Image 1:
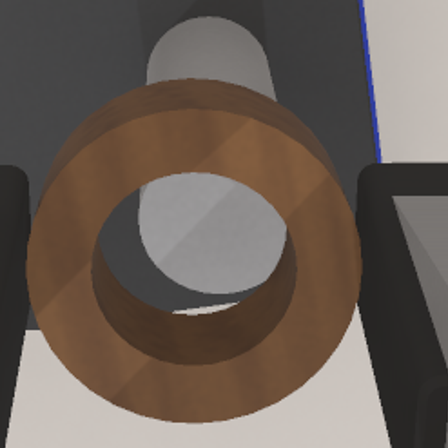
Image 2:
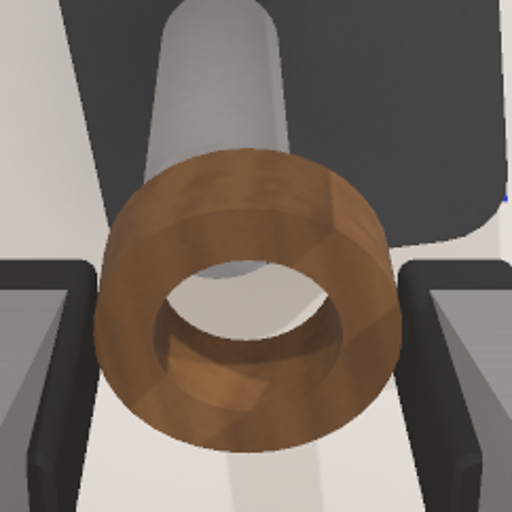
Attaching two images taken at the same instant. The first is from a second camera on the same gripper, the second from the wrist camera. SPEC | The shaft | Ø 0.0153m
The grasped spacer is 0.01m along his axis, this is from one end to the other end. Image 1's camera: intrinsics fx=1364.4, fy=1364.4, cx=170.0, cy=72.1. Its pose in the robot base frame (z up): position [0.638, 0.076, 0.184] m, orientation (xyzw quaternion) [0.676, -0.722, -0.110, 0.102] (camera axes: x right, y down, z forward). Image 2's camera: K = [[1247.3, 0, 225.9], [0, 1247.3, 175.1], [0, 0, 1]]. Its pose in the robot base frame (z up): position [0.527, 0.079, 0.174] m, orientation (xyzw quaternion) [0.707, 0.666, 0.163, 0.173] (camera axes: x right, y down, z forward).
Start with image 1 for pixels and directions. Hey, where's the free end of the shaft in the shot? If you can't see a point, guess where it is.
(220, 219)
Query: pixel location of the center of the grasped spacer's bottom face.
(192, 226)
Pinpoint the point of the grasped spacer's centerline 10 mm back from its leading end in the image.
(194, 269)
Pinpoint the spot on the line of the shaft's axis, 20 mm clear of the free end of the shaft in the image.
(229, 320)
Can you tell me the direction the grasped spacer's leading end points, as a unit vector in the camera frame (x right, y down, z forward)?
[0.00, -0.24, 0.97]
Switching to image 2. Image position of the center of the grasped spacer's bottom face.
(246, 270)
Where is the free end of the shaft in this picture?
(217, 213)
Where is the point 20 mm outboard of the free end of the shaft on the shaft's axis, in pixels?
(216, 328)
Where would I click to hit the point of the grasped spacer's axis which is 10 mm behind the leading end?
(247, 336)
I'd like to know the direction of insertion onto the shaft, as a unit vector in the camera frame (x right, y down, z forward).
[0.00, -0.46, 0.89]
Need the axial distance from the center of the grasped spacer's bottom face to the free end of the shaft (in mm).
6.9 mm
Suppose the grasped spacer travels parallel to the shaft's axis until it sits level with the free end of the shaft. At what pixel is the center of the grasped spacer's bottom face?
(245, 234)
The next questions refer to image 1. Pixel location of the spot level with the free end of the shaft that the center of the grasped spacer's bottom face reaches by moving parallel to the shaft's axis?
(190, 196)
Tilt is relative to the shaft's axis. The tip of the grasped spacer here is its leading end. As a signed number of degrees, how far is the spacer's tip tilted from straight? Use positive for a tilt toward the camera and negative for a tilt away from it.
-3°
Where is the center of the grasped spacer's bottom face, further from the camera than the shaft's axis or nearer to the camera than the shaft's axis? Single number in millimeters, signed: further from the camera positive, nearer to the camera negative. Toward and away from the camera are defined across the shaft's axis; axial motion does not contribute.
-2.5
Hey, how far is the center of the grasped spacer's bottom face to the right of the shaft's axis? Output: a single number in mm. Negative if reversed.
-2.6
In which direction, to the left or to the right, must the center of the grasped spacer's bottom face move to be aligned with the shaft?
Right
